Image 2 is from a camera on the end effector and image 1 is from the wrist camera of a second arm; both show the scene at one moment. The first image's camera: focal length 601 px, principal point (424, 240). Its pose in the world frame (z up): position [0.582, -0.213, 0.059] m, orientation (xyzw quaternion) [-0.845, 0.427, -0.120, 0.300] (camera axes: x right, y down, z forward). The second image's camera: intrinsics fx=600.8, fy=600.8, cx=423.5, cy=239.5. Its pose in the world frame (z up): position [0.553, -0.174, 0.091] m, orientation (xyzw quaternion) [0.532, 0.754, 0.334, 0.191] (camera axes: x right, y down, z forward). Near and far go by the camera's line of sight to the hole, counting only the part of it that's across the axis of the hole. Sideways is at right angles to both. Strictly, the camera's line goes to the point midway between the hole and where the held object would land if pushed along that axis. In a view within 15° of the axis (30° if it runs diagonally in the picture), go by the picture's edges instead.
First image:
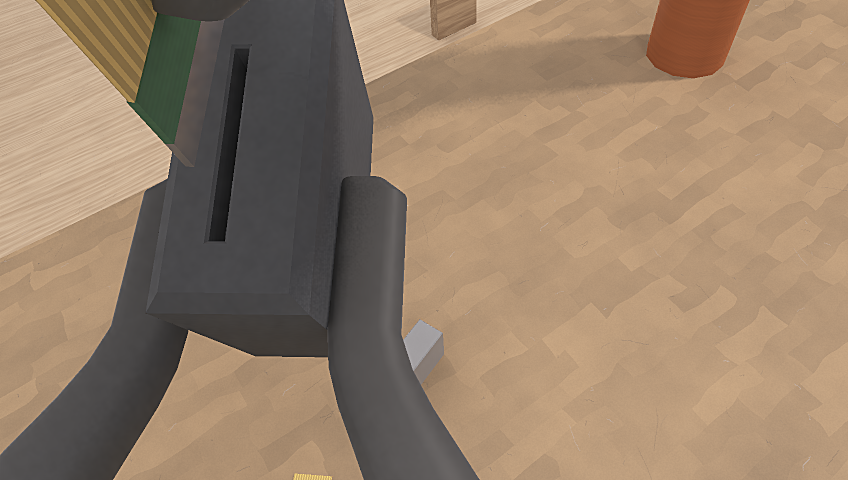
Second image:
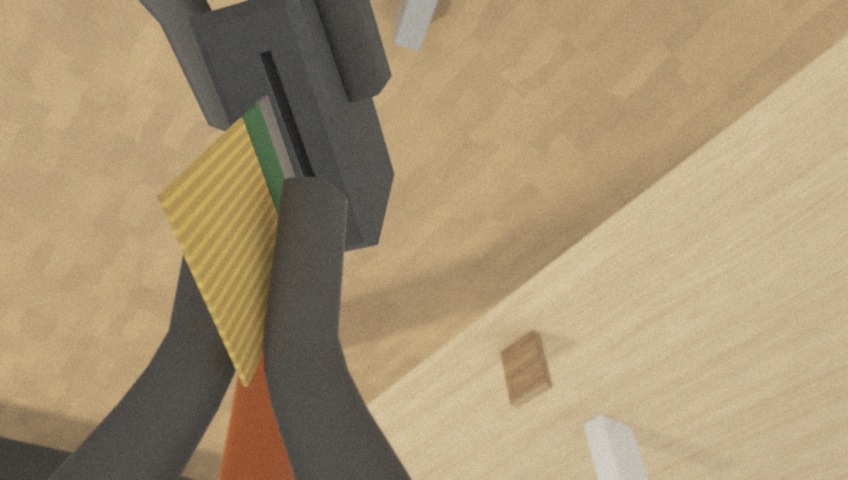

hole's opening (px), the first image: (229, 138)
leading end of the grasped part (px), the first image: (210, 65)
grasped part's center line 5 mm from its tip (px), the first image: (188, 28)
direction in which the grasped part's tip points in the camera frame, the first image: [0.04, 0.33, 0.94]
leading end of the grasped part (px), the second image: (290, 169)
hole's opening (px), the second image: (291, 127)
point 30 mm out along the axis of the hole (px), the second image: (217, 214)
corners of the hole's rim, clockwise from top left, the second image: (258, 54), (269, 51), (320, 194), (310, 196)
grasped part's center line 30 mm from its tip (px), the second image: (211, 290)
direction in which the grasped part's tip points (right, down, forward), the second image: [0.04, -0.47, 0.88]
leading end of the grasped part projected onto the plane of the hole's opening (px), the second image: (300, 154)
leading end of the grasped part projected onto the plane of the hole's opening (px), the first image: (234, 101)
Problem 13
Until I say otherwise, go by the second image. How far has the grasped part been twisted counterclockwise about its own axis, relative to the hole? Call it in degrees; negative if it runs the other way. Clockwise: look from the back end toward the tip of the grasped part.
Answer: -2
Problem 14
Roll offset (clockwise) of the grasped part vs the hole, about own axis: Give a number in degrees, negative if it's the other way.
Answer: 2
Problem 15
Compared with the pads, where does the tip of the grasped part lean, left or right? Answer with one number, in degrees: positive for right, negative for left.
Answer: 0
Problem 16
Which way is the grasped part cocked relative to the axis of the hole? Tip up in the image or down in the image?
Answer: up
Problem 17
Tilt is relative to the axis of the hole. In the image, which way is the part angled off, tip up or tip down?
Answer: Tip up
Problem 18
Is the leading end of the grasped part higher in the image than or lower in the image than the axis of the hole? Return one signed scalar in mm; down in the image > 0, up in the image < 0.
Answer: 4
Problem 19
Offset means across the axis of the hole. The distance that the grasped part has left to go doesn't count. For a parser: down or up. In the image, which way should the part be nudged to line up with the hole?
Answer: up
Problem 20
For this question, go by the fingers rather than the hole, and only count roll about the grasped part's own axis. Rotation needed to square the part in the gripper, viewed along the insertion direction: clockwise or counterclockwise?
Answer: Clockwise
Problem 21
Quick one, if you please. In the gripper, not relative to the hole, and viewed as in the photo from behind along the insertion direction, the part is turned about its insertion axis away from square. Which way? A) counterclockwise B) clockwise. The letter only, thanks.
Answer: A
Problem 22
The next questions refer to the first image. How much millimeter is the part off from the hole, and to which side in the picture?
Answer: 3 mm to the right
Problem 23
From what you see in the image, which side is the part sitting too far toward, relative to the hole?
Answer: The right
